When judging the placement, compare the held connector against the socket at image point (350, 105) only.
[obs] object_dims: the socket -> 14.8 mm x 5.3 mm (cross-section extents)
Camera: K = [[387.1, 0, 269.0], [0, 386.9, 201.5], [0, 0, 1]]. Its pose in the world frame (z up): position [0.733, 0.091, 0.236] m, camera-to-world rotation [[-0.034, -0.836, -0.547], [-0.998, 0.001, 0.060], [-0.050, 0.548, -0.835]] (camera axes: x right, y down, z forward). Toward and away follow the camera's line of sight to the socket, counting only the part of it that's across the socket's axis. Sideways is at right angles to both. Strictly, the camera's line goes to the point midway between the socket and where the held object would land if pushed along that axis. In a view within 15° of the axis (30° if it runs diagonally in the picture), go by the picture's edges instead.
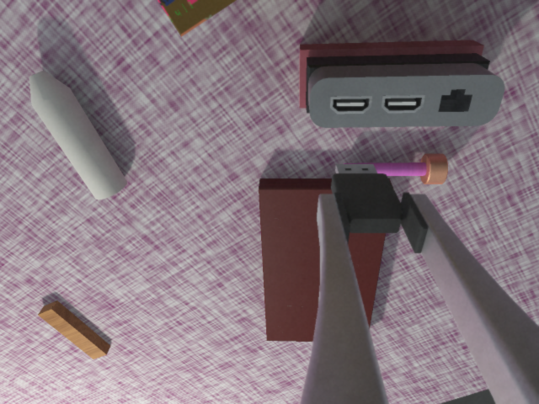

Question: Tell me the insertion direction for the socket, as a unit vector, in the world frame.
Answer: [0.00, 0.00, -1.00]

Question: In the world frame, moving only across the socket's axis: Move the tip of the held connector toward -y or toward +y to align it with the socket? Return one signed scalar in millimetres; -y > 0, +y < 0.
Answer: 1.1
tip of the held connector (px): [353, 169]

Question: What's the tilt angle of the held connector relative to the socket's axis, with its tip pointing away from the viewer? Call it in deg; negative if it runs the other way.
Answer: -1
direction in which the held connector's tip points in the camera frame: [0.00, -0.55, 0.83]

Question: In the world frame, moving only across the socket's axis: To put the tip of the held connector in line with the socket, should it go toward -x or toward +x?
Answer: +x
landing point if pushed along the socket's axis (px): [345, 138]

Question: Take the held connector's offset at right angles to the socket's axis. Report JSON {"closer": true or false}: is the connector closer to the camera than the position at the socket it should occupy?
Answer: {"closer": false}
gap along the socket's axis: 28.1 mm

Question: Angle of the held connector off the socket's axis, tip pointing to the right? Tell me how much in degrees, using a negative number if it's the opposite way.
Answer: -2

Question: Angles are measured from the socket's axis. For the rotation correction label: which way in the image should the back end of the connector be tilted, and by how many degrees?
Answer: Left, 2°

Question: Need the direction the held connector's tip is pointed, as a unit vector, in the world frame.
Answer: [0.01, 0.05, -1.00]
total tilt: 3°
